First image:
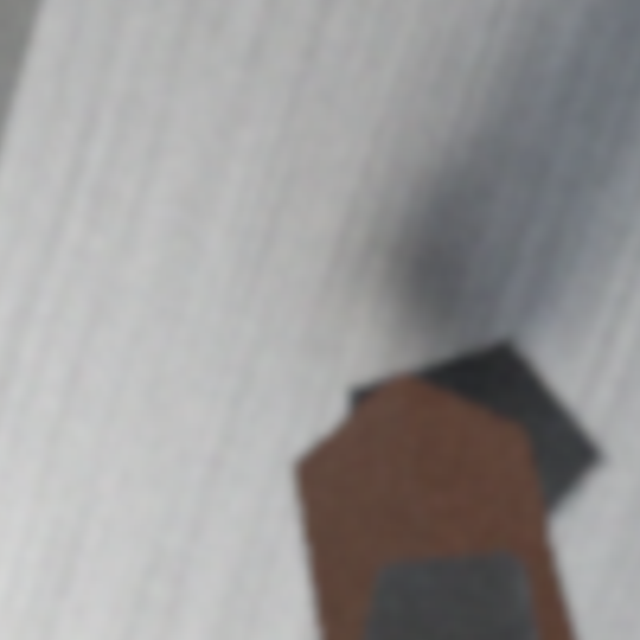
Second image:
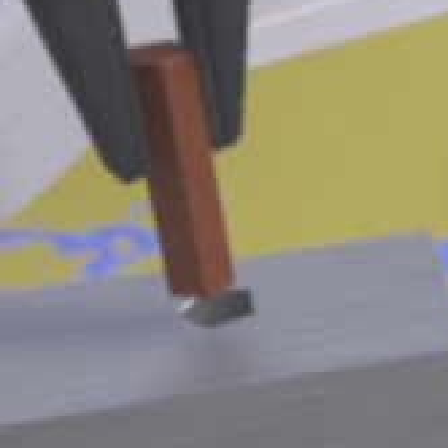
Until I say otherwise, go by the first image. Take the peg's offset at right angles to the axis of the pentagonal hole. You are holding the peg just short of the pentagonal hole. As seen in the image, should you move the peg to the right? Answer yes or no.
Yes
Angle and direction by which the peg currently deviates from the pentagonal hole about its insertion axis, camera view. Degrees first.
24° counterclockwise
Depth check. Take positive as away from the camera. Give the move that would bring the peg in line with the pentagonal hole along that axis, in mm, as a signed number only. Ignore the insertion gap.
+3
